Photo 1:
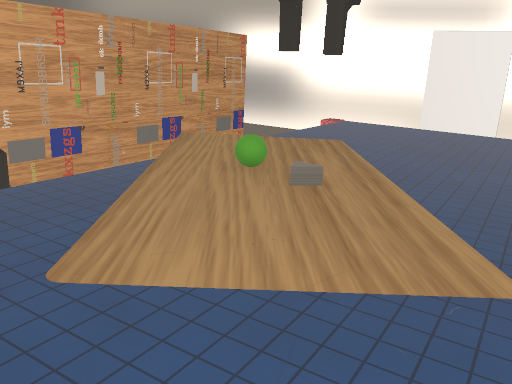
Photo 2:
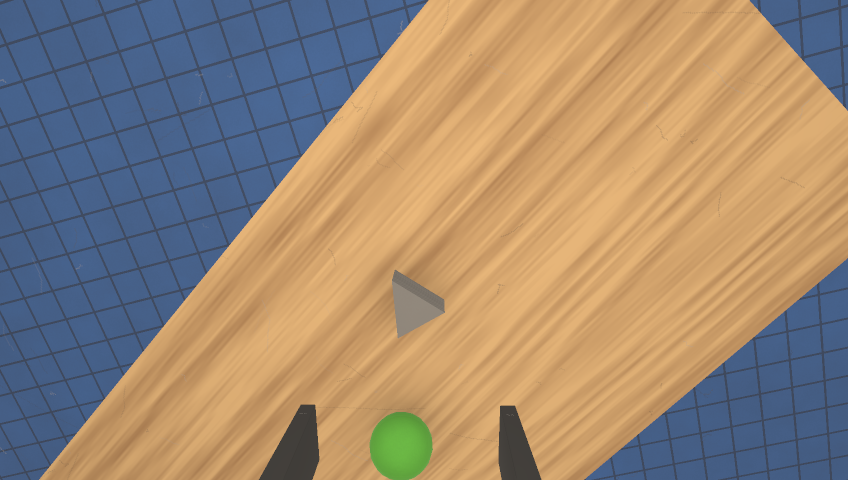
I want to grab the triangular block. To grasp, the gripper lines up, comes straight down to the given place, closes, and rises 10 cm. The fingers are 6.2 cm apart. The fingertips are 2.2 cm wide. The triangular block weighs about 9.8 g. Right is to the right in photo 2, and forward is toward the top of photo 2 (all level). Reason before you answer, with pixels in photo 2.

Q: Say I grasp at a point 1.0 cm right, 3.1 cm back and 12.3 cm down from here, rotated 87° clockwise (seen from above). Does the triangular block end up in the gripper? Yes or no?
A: Open fingertips: [433, 300] and [438, 392]
Their height above the table: 1.2 cm
Way in: a finger hits the triangular block at [413, 299].
Answer: No
